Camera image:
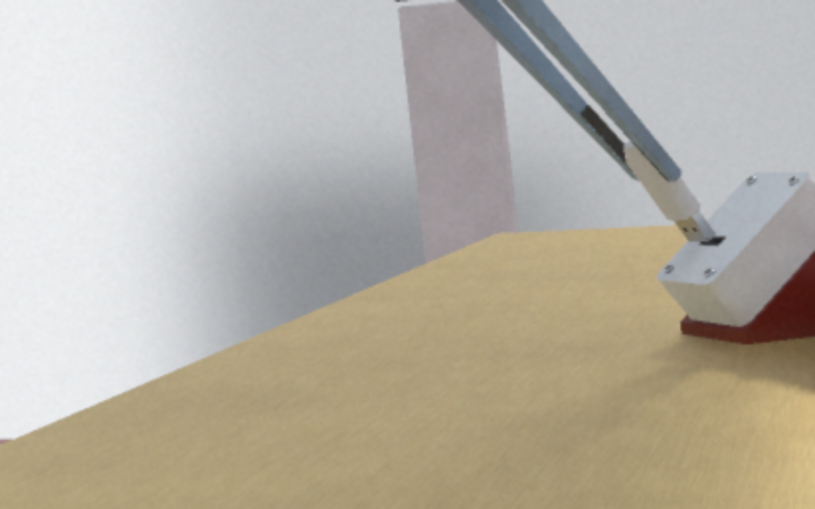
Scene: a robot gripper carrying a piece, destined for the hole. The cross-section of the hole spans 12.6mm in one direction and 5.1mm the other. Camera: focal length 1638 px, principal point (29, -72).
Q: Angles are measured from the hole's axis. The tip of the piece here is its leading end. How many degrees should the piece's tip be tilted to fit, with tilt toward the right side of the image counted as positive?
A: 4°

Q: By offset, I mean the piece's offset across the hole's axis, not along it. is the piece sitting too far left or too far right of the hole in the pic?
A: too far left

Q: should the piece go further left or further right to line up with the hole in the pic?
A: further right

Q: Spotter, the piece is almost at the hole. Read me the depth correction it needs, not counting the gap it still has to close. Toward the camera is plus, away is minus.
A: +5.4 mm

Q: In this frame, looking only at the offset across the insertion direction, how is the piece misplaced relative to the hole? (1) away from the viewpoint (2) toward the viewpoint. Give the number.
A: 1
